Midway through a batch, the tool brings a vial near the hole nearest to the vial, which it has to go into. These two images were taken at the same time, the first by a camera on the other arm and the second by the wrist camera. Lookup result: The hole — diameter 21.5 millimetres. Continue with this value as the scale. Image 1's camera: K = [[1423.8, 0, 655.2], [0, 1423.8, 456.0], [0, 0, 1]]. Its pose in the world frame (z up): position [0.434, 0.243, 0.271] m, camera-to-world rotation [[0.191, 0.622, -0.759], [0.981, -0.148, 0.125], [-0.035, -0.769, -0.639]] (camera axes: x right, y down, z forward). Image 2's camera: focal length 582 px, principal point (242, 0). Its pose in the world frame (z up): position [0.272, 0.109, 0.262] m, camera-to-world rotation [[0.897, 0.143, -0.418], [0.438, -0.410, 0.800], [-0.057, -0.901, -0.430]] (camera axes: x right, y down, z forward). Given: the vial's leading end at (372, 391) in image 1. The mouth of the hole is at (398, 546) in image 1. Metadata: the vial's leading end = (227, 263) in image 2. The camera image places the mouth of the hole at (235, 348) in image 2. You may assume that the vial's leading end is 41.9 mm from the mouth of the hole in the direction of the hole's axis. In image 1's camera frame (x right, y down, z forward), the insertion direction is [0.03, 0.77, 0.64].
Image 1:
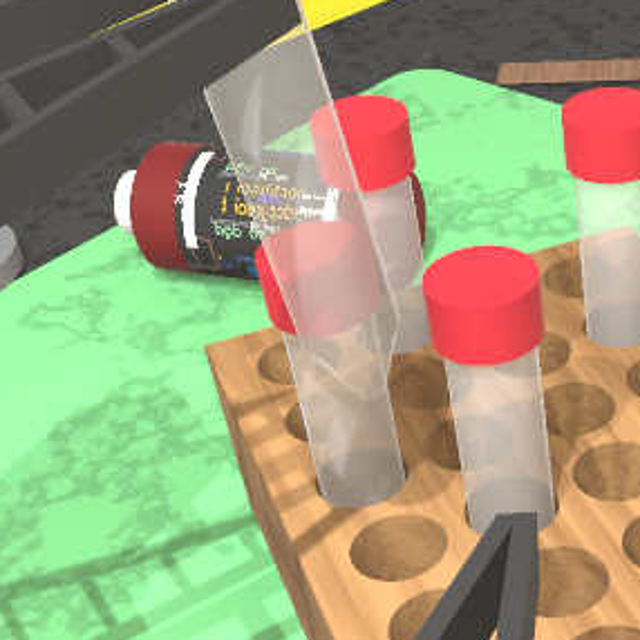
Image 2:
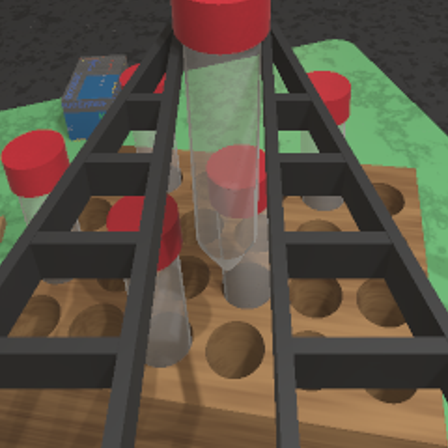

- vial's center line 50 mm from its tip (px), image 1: (301, 187)
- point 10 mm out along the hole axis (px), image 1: (391, 512)
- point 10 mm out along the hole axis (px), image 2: (233, 330)
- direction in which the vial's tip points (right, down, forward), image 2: [0.00, 0.84, 0.55]
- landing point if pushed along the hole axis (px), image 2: (235, 345)
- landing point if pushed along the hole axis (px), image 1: (403, 544)
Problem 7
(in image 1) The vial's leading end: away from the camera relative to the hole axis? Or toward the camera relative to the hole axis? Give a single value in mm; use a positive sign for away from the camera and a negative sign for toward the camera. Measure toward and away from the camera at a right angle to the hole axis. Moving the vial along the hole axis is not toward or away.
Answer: 0
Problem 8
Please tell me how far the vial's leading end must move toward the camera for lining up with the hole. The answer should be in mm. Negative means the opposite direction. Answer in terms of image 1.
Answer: 0
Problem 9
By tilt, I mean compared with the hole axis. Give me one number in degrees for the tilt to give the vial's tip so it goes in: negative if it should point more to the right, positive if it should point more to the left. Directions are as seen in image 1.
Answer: +6°
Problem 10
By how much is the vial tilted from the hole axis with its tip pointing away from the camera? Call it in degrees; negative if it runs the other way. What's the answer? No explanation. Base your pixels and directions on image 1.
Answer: 6
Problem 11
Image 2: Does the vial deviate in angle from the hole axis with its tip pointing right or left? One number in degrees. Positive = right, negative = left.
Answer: -2
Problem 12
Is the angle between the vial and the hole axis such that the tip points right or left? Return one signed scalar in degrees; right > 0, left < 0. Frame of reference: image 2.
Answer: -2
